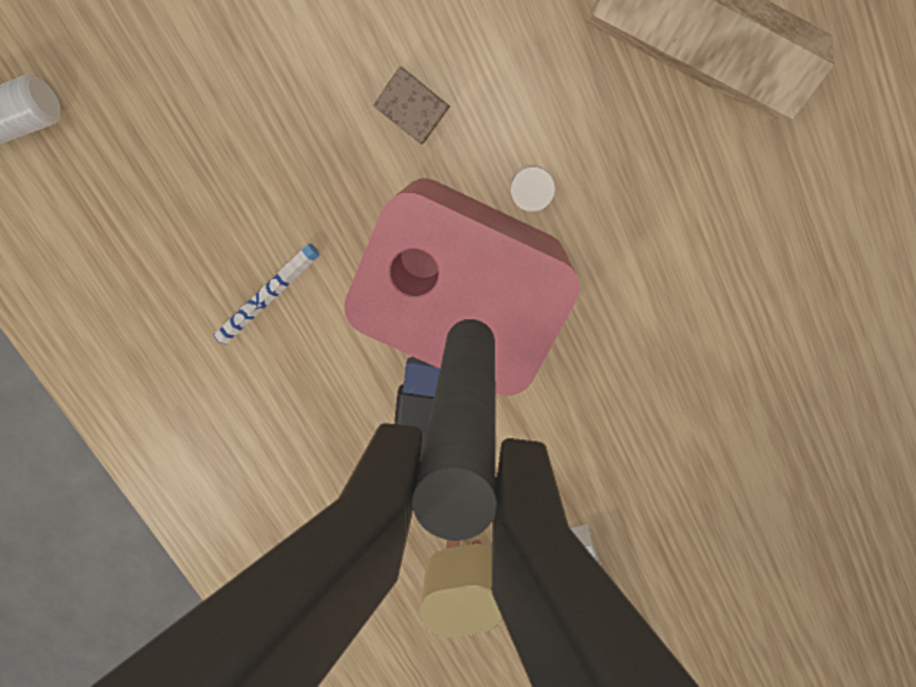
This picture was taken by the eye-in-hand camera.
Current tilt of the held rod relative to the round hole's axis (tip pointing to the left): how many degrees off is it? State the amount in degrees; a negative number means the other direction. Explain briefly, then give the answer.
Tip at (470, 342)
50 mm back along its center line: (463, 410)
If it were straight, that would be at (462, 410)
The difference has a component of 1.3 px to the right
At about 4.1 px/mm, that's 1.3 / 4.1 = 0.3 mm
Its rear end leans asin(0.3 / 50) = 0° that way
=> 0
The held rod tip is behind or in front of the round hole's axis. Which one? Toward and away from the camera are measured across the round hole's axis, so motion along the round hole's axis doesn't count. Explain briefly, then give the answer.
Tip at (470, 342), round hole at (414, 273)
Gap along the axis ≈ 35.8 mm
Pushed straight in, it lands at (474, 310)
Its miss has a component of 18.0 px away from the viewer
Scale that way ≈ 2.66 px/mm
Offset = 18.0 / 2.66 = 6.8 mm
=> behind
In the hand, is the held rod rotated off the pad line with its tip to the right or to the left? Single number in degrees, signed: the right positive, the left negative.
-1
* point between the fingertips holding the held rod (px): (458, 469)
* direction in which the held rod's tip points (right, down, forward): [0.05, -0.33, 0.94]
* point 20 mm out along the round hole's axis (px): (406, 287)
